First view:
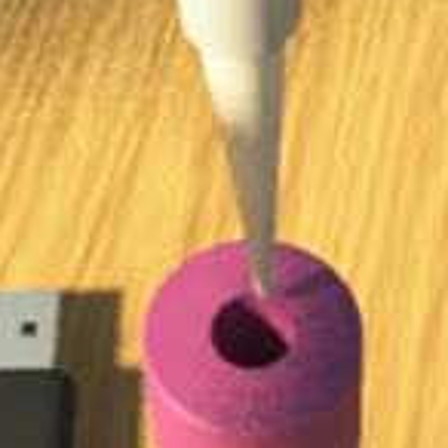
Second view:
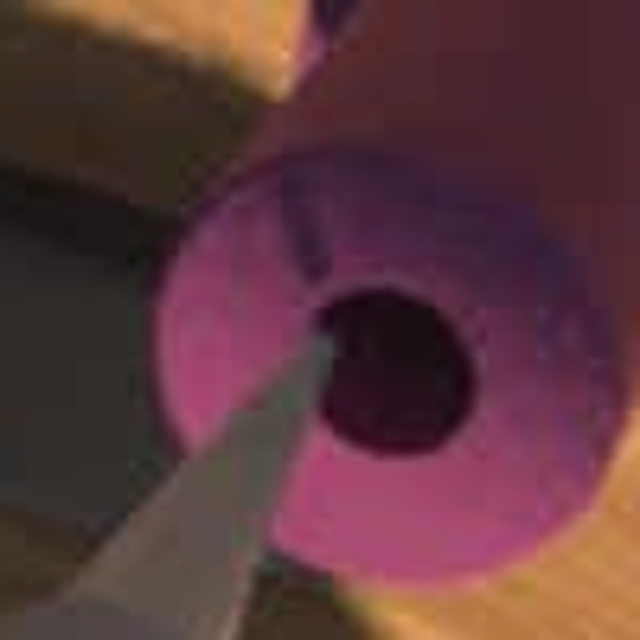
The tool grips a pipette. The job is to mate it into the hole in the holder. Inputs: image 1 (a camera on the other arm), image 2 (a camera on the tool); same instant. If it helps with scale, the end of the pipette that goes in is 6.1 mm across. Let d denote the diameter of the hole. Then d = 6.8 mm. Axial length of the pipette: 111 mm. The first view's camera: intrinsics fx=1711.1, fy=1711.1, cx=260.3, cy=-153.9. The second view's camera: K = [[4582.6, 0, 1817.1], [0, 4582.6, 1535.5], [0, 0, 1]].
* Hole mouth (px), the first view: (252, 331)
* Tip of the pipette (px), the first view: (264, 292)
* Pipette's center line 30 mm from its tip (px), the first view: (245, 51)
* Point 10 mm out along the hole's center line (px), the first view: (248, 260)
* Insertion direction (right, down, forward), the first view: [0.03, 0.73, 0.69]
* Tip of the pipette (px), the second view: (320, 345)
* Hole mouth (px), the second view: (386, 374)
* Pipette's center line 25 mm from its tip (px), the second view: (161, 602)
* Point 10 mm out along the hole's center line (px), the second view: (331, 464)
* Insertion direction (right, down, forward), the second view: [-0.06, -0.55, 0.84]
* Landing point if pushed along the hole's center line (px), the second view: (330, 330)
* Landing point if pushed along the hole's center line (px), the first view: (264, 304)
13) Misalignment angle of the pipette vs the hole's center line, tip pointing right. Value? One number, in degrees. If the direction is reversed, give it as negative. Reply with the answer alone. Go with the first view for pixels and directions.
+1
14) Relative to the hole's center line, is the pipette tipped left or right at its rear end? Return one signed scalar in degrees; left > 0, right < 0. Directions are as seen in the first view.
+1
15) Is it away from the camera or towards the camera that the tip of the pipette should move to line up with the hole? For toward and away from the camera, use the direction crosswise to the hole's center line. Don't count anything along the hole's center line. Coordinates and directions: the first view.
Towards
